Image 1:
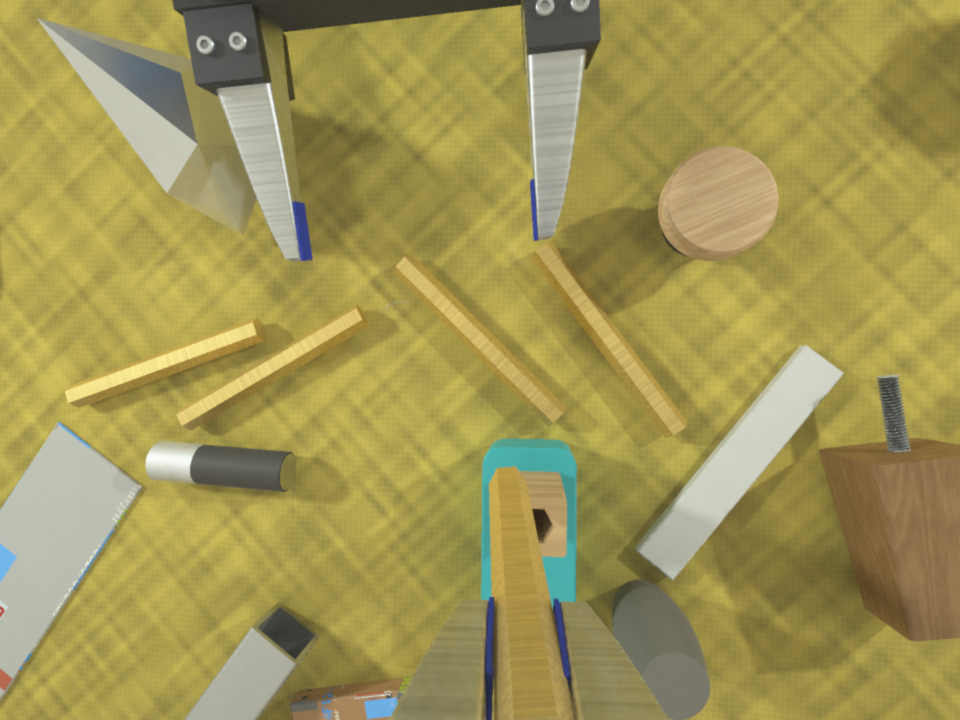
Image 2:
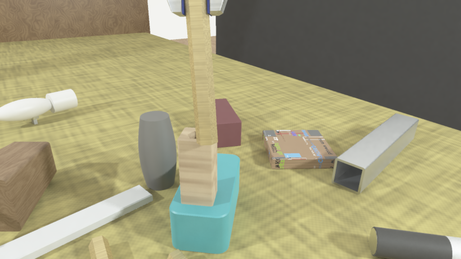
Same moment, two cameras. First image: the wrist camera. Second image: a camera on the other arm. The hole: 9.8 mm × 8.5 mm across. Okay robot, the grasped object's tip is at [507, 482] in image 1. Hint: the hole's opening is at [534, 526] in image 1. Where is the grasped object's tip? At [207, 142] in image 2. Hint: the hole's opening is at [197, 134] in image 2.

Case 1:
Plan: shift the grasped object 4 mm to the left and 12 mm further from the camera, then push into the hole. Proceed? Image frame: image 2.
Not yet. Tilt the grasped object's rear end 3° to the right and 11° nearer to the camera, pivoting on its tip. Turn it 5° clockwise, as seen from its rear end. Then make that move, and guide it straight in.
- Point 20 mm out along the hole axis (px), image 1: [534, 552]
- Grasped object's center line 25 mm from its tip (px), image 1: [512, 528]
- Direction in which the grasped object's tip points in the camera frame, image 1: [0.01, -0.15, 0.99]
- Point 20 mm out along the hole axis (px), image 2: [196, 93]
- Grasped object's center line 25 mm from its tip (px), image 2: [202, 84]
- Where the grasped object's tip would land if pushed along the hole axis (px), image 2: [207, 146]
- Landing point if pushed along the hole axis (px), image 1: [507, 481]
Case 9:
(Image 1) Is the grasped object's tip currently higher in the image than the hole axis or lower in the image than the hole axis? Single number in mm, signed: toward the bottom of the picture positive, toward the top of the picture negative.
-11
